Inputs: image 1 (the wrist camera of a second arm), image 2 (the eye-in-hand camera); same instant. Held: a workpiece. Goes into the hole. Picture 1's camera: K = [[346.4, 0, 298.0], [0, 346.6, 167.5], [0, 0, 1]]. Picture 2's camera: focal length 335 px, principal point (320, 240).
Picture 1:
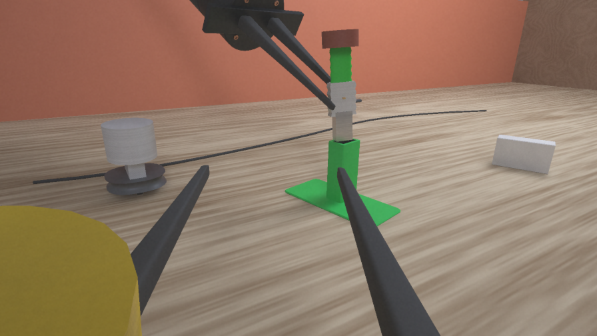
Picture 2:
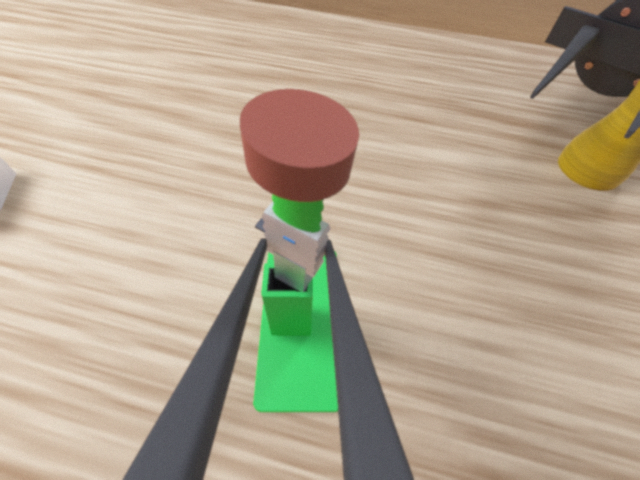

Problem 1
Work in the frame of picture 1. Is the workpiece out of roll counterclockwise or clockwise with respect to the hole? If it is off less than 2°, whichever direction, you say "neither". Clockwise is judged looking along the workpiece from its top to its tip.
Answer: clockwise
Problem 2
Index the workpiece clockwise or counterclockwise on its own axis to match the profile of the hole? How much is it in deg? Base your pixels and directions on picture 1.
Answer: counterclockwise, 30°
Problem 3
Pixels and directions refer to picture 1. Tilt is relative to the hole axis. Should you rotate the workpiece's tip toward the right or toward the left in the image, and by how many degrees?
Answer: Toward the left, 4°
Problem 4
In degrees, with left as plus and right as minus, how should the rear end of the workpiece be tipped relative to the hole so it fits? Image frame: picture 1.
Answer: -4°
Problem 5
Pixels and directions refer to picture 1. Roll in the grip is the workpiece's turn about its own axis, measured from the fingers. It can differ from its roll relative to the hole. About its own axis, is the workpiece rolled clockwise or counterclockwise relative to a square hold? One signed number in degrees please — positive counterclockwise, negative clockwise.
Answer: -30
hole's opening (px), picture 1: (344, 140)
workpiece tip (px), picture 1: (342, 139)
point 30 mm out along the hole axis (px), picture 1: (346, 104)
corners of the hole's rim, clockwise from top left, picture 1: (333, 141), (345, 137), (355, 140), (343, 143)
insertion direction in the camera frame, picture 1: [-0.01, 0.94, 0.34]
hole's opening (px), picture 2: (287, 279)
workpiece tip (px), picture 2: (294, 277)
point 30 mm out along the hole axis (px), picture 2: (284, 240)
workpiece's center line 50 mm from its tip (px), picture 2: (296, 210)
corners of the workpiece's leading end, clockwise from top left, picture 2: (285, 263), (311, 278), (302, 292), (276, 277)
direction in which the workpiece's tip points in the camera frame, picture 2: [-0.08, 0.51, 0.86]
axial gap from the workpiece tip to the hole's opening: 0.13 cm
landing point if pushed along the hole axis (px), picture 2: (294, 279)
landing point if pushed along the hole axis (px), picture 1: (342, 141)
